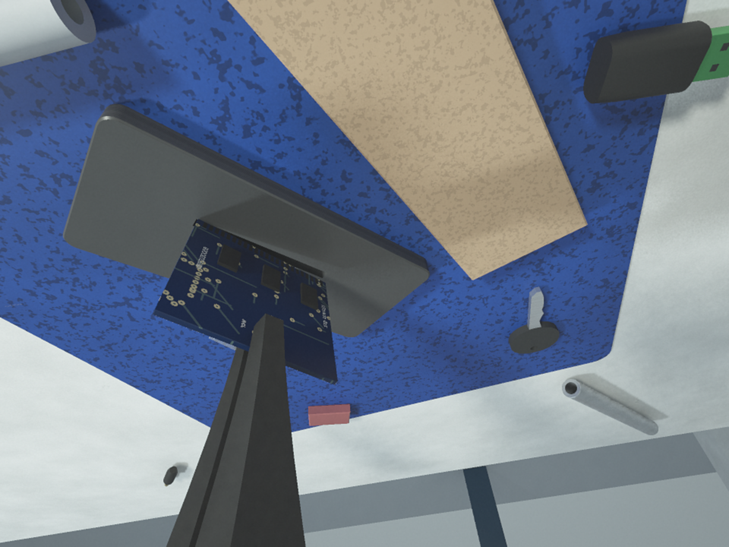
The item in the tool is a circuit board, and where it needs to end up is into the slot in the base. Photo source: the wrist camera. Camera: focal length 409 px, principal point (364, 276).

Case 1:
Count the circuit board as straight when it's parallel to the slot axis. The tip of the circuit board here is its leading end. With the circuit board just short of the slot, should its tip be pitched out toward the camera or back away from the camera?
Out toward the camera

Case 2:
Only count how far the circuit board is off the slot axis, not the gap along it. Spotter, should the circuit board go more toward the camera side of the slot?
No

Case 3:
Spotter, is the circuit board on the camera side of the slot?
Yes

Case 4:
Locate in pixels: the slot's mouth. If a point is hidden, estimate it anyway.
(265, 251)

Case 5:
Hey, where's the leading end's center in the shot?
(265, 254)

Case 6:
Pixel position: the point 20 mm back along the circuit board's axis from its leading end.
(261, 285)

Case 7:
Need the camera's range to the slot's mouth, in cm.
15.1 cm

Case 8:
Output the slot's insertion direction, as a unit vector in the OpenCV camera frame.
[-0.09, -0.75, 0.65]

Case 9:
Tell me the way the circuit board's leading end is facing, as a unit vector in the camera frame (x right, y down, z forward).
[-0.15, -0.52, 0.84]

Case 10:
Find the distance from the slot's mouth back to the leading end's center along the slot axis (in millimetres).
3.4

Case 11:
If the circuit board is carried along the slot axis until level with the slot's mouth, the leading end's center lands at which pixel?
(265, 247)

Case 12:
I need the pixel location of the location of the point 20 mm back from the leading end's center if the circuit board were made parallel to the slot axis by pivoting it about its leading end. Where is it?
(260, 299)
